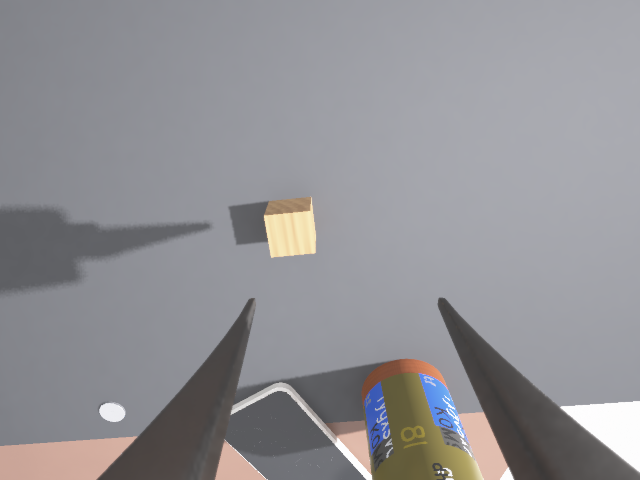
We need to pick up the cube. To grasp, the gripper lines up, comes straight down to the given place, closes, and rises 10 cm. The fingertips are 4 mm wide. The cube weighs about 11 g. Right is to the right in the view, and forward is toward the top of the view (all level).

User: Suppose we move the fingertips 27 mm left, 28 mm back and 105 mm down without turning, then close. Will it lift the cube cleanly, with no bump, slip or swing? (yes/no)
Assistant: no

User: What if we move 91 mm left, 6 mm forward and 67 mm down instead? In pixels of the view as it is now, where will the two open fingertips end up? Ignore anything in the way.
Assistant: (94, 220) and (225, 220)

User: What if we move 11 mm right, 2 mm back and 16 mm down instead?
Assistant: (288, 283) and (452, 283)

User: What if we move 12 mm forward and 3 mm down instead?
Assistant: (254, 270) and (439, 269)

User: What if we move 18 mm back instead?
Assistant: (258, 343) and (432, 342)

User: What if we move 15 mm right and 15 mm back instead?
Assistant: (296, 335) and (471, 335)

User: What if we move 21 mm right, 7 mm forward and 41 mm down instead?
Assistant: (314, 239) and (462, 239)

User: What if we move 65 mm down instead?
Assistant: (274, 232) and (403, 232)

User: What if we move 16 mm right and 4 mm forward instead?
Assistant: (299, 291) and (483, 291)
